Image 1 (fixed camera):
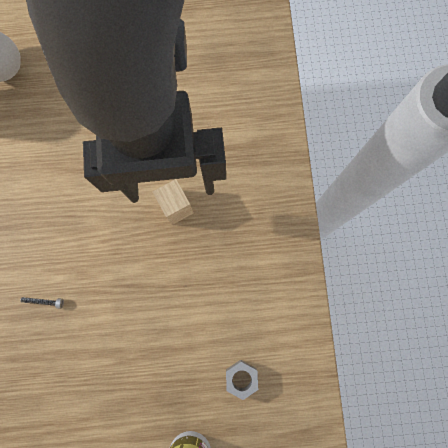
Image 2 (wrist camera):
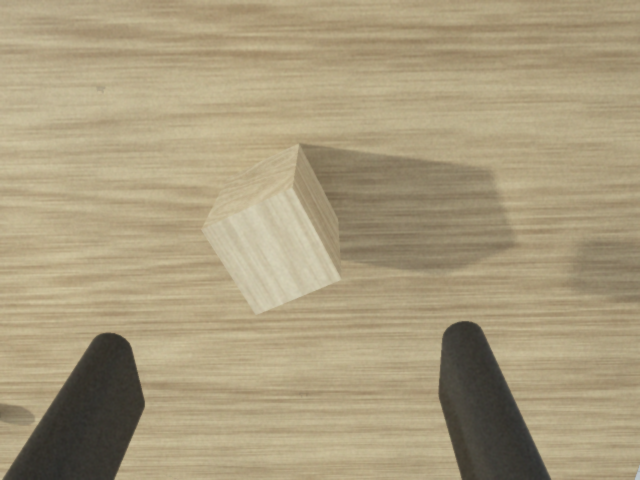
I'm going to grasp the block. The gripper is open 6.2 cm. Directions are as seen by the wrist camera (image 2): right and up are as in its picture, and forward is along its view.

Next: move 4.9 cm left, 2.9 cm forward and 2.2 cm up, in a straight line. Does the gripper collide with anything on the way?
No.
